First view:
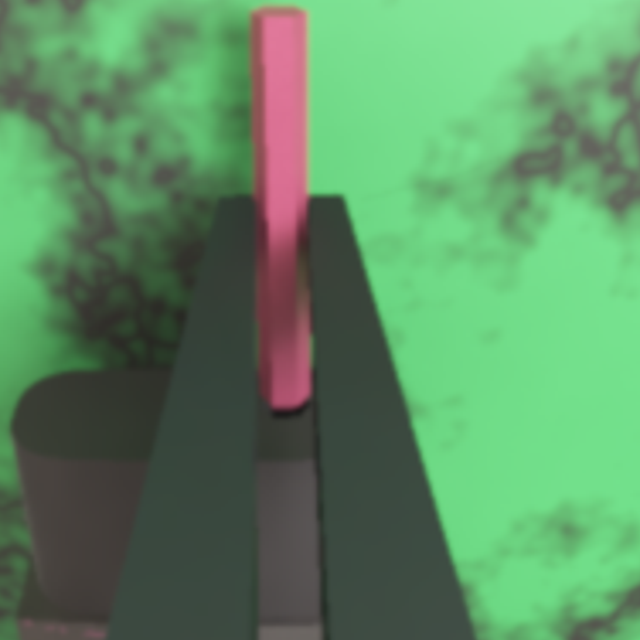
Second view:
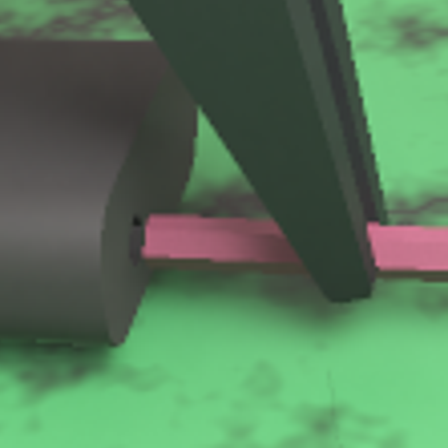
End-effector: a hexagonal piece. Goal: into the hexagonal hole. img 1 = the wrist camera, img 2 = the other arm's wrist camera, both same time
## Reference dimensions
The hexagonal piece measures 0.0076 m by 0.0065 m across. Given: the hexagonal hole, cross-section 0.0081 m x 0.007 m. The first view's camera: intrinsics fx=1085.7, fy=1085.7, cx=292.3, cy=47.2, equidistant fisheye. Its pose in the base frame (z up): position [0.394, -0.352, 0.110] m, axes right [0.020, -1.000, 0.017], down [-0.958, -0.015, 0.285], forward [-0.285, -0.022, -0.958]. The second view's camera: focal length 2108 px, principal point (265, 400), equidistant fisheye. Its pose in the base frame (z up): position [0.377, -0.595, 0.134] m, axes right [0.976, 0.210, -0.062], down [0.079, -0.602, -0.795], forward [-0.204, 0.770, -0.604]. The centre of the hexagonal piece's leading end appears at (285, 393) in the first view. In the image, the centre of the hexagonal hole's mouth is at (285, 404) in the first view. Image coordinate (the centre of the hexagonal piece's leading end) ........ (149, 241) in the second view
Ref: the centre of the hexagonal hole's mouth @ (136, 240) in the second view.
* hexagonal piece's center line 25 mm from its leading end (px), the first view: (282, 248)
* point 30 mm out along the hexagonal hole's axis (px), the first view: (282, 230)
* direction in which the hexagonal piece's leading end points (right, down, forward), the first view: [0.01, 0.96, 0.29]
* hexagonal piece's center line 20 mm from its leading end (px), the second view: (288, 247)
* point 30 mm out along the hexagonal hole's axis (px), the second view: (345, 250)
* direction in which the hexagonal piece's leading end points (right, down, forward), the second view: [-0.98, -0.06, 0.18]
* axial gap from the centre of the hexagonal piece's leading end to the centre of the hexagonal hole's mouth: 0.20 cm
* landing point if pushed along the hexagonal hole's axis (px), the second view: (136, 240)
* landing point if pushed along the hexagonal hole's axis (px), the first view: (285, 404)
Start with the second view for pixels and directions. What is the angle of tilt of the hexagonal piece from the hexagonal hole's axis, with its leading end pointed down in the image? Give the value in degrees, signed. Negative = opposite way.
0.0
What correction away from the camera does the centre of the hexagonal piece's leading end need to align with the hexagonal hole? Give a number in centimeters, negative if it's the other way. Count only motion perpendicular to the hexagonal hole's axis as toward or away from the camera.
0.00
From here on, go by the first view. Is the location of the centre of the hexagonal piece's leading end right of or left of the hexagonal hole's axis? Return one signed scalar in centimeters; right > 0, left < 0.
0.00
